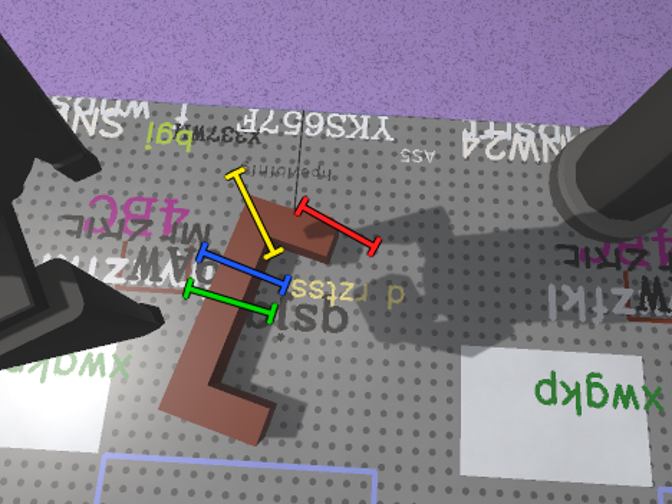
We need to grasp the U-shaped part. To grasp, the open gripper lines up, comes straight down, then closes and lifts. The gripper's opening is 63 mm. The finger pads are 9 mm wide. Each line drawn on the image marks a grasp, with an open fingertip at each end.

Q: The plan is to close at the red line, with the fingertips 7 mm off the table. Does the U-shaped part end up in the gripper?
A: No
